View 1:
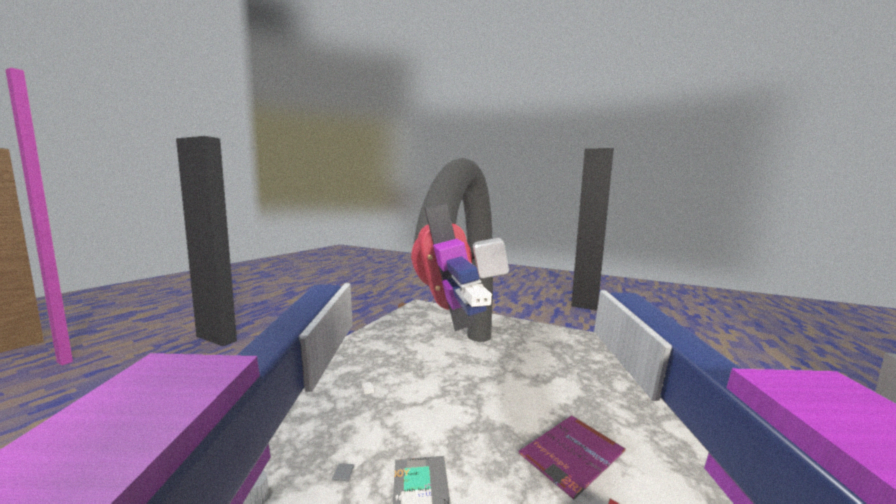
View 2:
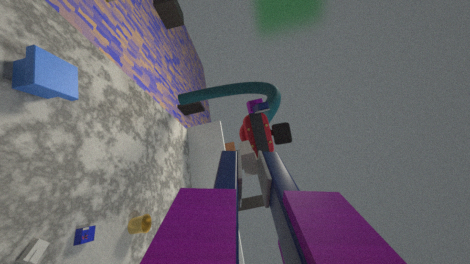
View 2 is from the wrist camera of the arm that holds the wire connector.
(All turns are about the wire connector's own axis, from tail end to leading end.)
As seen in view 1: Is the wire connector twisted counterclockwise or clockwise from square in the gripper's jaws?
clockwise

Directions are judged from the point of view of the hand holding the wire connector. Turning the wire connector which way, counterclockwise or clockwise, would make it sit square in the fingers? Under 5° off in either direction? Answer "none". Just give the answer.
clockwise

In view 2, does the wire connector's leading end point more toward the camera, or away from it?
away

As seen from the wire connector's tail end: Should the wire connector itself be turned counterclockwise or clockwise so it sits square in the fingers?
clockwise
